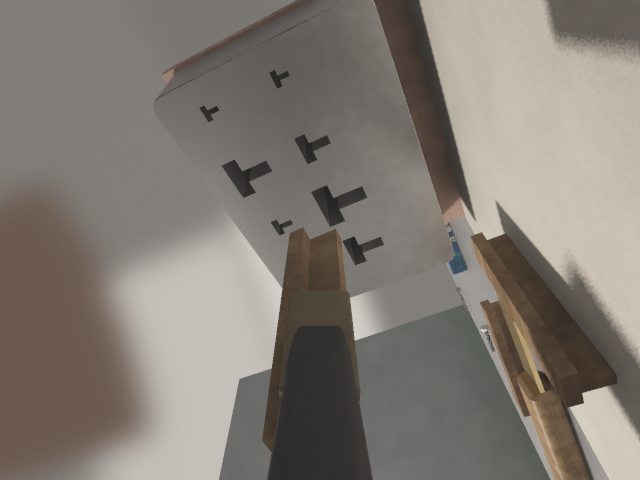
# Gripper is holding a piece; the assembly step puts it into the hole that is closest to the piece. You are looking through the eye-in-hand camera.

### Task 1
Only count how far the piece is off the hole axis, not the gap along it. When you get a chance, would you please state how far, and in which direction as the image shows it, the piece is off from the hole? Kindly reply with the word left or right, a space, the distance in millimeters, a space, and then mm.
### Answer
left 2.3 mm
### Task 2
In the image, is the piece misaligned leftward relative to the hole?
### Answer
Yes
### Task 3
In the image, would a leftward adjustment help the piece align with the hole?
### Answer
No
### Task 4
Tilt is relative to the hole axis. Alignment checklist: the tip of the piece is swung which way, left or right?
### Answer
right
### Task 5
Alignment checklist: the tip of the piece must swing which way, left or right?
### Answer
left
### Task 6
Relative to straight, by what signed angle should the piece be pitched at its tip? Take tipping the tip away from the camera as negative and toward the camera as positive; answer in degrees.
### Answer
+9°
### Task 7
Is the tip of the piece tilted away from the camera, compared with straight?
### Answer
Yes
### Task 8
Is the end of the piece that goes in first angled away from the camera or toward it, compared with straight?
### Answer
away
